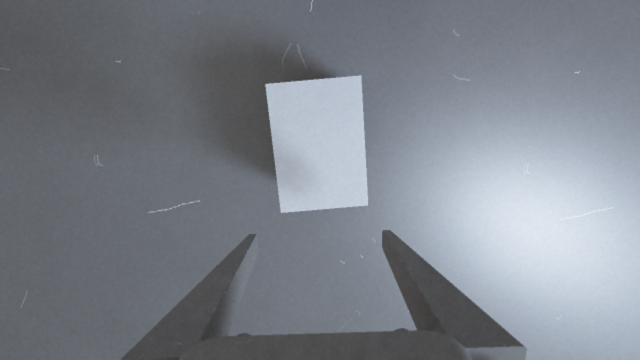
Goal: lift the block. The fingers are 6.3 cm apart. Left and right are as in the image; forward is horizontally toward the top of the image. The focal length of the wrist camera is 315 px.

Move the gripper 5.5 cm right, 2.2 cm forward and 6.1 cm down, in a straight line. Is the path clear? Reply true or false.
false
